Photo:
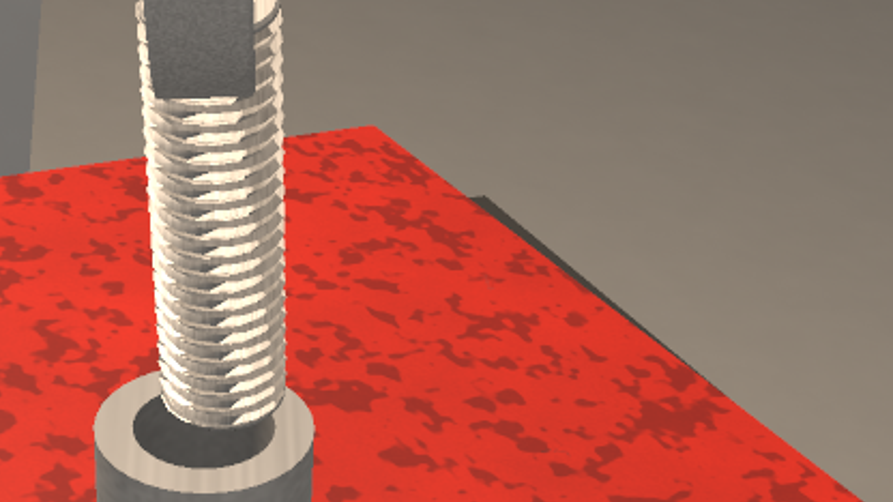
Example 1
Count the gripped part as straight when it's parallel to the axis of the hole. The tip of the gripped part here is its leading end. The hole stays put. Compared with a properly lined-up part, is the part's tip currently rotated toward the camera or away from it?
The tip is rotated 6° away from the camera.
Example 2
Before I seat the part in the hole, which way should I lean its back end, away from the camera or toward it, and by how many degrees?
Away from the camera, by 6 degrees.
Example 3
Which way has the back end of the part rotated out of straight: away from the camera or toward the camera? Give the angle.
Toward the camera, 6°
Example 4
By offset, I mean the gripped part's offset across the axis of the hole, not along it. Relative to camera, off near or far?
Far
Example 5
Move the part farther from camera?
No
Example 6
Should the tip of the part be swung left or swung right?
It should be swung left.
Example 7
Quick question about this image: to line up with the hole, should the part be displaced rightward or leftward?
It should be displaced leftward.
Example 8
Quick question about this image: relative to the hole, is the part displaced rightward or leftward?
It's displaced rightward.
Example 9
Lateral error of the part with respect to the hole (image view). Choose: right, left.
Right
